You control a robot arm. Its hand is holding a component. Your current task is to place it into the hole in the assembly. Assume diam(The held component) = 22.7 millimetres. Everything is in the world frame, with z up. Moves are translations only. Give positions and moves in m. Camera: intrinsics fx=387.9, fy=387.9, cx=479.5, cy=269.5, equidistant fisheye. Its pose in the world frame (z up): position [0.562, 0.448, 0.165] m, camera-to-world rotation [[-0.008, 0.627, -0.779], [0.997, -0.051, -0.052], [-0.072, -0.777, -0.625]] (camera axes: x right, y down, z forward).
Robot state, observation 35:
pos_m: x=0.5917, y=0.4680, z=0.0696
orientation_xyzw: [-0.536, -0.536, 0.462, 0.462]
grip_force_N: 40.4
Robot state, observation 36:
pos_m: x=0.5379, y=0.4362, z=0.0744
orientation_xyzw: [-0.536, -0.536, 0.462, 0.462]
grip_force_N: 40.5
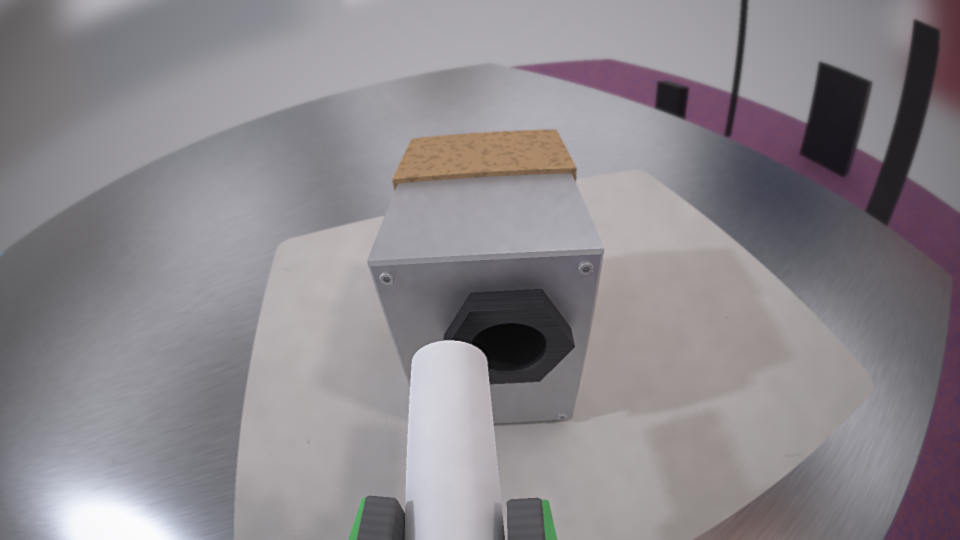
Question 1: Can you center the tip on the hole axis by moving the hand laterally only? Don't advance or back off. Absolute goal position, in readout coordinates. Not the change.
x=0.5379, y=0.4542, z=0.0691

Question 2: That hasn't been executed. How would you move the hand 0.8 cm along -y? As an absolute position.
x=0.5379, y=0.4282, z=0.0744

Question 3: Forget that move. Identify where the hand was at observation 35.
x=0.5917, y=0.4680, z=0.0696

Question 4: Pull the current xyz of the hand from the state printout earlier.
x=0.5379, y=0.4362, z=0.0744
